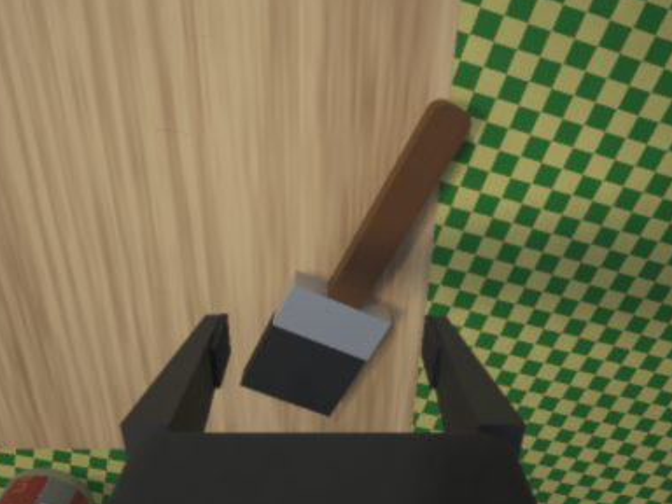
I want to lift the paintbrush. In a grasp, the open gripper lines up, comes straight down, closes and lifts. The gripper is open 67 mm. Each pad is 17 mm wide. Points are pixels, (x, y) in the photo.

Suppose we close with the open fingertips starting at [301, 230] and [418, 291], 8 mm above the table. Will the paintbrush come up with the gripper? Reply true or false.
true
